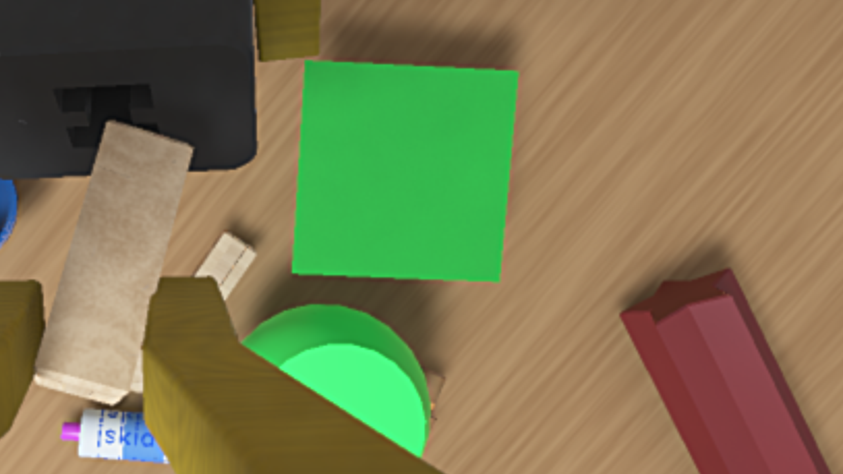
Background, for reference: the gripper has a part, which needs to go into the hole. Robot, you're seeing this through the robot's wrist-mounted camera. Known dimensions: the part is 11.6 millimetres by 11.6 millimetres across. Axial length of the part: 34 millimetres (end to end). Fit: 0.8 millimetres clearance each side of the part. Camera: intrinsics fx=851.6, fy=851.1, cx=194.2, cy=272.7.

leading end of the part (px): (145, 147)
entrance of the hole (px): (109, 117)
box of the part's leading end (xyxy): [107, 121, 186, 170]
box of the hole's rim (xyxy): [55, 84, 159, 148]
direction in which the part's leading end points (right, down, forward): [0.23, -0.93, 0.28]
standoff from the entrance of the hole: 6 mm
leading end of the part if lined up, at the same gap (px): (106, 150)
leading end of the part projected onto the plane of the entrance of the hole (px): (147, 114)
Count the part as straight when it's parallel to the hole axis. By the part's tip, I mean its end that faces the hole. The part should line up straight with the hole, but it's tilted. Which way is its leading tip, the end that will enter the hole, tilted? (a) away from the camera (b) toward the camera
b
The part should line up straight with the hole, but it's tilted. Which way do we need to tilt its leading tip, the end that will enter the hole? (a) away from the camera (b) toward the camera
a
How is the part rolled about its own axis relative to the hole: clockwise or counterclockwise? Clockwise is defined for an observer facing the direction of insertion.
clockwise
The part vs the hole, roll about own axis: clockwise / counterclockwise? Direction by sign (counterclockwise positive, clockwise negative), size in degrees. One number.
-18
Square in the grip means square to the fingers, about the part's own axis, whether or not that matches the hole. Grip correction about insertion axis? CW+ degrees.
-12°
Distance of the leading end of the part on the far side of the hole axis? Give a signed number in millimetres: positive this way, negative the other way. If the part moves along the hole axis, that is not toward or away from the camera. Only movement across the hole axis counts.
-1
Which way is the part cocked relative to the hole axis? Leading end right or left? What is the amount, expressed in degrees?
right, 12°
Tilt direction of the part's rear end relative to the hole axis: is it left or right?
left
